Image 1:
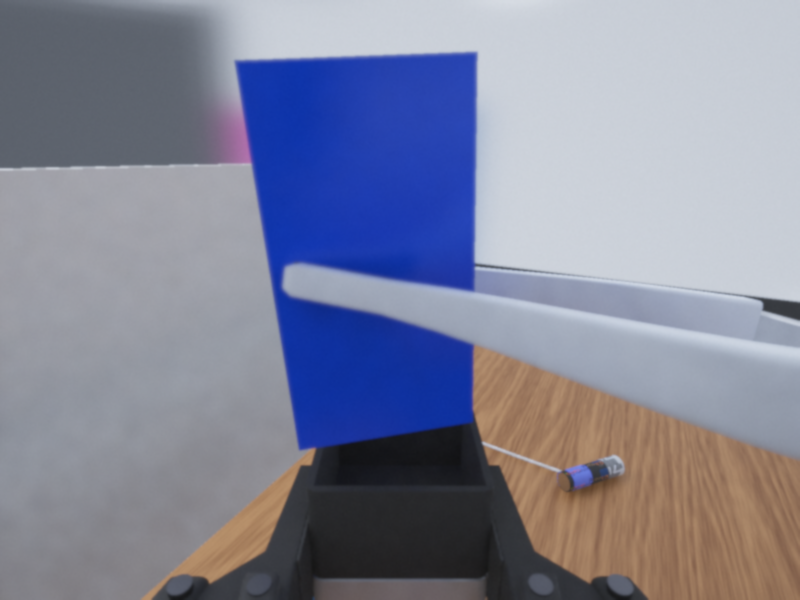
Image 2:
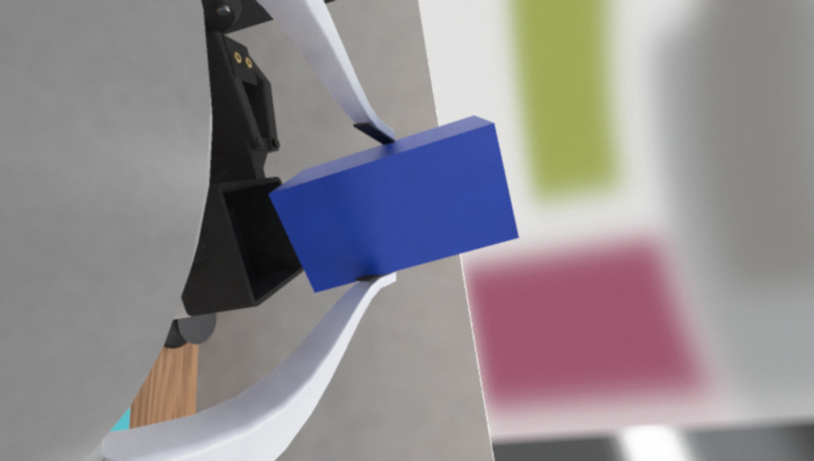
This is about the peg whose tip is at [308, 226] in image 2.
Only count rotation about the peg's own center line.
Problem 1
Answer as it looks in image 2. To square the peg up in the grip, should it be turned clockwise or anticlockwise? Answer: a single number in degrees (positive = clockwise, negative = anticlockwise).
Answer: 21
